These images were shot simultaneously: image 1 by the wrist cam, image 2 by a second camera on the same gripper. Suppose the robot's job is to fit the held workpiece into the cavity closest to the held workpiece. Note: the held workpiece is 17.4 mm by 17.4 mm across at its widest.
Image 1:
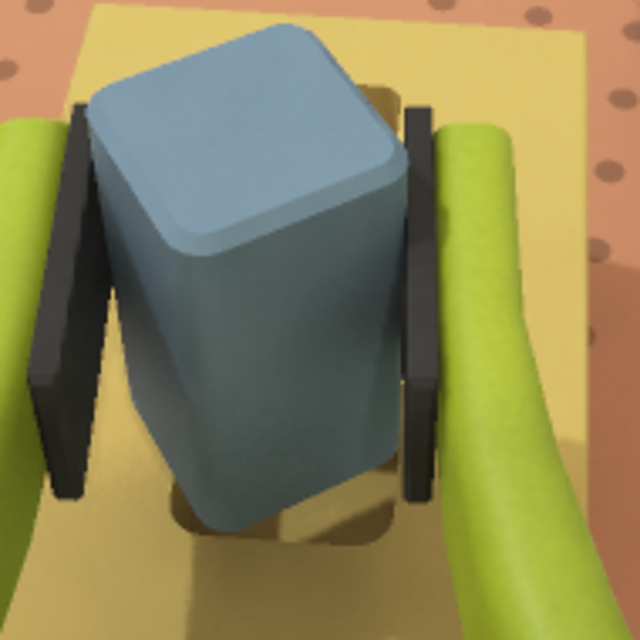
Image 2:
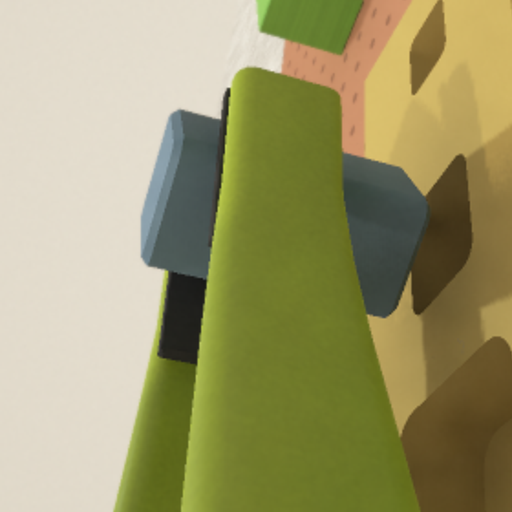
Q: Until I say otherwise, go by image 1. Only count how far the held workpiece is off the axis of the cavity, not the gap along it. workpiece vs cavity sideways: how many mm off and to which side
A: 2.0 mm, left
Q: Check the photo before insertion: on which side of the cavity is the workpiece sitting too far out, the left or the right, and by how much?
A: The left, 2.0 mm
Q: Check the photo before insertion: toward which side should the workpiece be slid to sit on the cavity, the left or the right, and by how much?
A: The right, 2.0 mm
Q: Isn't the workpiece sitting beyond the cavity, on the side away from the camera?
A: No
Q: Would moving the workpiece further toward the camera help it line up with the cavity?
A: No
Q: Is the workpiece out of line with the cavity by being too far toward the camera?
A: Yes
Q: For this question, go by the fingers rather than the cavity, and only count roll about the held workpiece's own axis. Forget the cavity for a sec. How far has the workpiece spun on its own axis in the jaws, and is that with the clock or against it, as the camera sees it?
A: 30 degrees against the clock
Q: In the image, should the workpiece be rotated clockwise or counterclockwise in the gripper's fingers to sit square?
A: clockwise
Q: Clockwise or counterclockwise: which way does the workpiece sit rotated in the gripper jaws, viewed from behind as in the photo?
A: Counterclockwise
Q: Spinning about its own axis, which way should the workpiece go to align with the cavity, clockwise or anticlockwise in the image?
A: It should go clockwise.
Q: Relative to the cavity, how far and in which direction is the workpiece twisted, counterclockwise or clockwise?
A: It's twisted 34° counterclockwise.
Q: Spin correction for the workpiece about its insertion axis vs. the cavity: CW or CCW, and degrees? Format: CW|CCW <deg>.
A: CW 34
